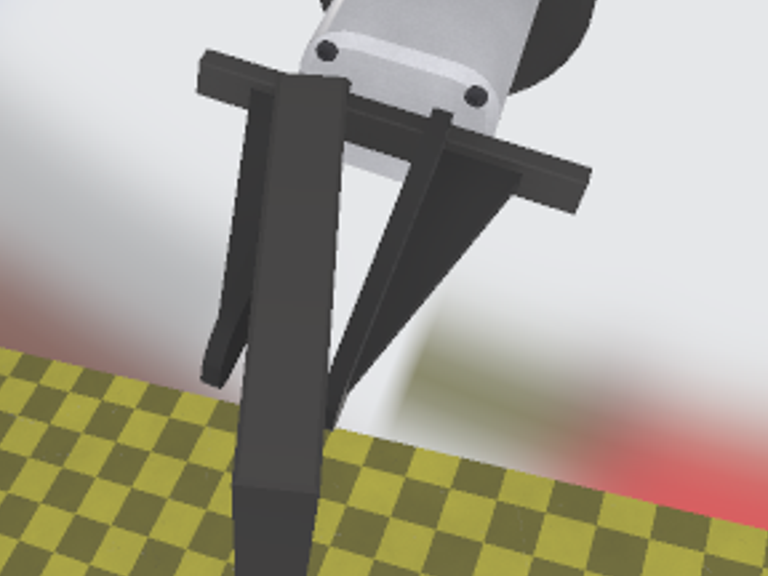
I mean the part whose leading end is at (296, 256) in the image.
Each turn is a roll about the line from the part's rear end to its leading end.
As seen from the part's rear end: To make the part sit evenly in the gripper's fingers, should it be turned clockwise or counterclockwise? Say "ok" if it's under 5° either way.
Counterclockwise

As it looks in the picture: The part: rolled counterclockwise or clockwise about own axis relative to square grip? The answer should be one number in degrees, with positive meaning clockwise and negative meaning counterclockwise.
-15

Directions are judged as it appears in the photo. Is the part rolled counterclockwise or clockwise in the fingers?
Counterclockwise

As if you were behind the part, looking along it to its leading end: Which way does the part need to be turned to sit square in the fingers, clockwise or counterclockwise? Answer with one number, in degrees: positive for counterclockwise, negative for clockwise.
+15
